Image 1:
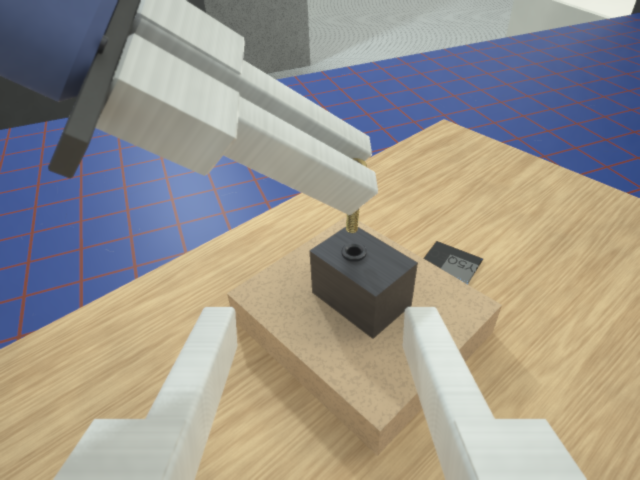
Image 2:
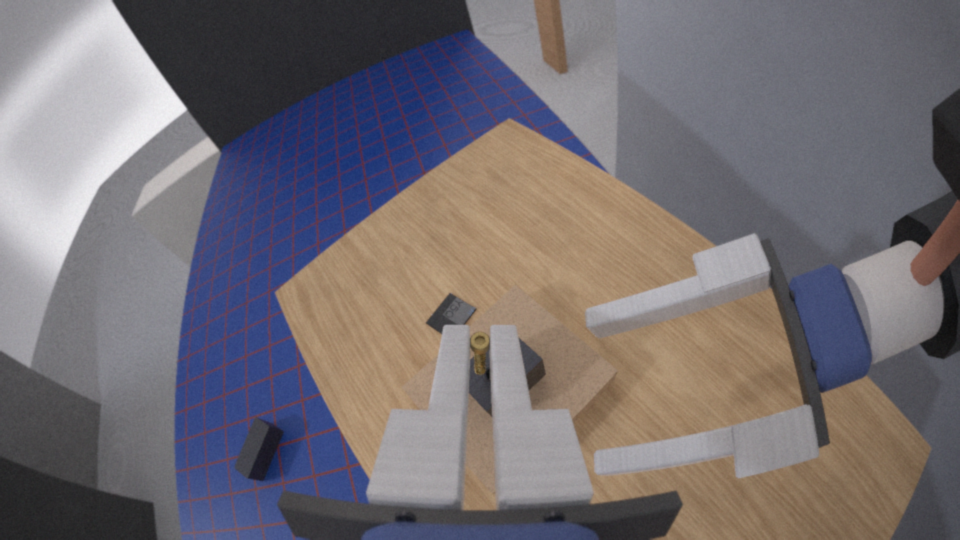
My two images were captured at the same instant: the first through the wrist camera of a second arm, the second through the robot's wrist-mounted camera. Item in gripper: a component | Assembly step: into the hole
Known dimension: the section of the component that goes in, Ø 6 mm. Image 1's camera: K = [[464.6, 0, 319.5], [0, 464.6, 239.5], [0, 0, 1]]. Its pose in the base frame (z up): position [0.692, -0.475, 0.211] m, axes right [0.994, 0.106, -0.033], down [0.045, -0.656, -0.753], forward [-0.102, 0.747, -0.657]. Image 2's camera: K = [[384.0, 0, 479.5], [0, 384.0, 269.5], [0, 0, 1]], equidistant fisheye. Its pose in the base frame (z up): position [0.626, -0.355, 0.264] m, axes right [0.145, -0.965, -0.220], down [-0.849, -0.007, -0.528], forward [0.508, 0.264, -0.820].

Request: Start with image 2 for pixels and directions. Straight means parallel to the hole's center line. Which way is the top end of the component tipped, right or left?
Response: It's tipped right.
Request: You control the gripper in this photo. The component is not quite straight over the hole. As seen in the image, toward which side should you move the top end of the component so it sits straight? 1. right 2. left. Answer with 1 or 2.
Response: 2
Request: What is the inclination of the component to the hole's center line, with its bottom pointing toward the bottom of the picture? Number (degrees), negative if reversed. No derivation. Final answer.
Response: 0
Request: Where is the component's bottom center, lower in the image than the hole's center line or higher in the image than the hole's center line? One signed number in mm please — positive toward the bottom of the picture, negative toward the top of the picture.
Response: +1
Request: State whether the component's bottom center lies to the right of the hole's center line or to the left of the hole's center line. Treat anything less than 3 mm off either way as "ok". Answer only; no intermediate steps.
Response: left
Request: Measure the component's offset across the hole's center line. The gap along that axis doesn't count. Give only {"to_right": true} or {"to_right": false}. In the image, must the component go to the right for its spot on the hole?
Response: {"to_right": true}
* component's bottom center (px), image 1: (351, 228)
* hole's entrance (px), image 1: (354, 250)
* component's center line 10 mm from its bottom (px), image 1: (352, 215)
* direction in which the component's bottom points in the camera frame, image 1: [0.02, 0.59, 0.81]
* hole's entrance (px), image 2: (491, 373)
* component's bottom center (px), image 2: (480, 370)
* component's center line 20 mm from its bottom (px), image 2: (480, 357)
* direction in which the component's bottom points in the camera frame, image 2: [0.00, 0.55, 0.84]
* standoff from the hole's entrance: 10 mm
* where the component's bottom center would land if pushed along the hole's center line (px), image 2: (483, 375)
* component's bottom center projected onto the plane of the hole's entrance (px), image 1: (351, 243)
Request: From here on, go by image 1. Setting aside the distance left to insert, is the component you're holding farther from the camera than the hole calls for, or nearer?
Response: Farther
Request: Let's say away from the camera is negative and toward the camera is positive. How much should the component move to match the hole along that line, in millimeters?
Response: +5 mm
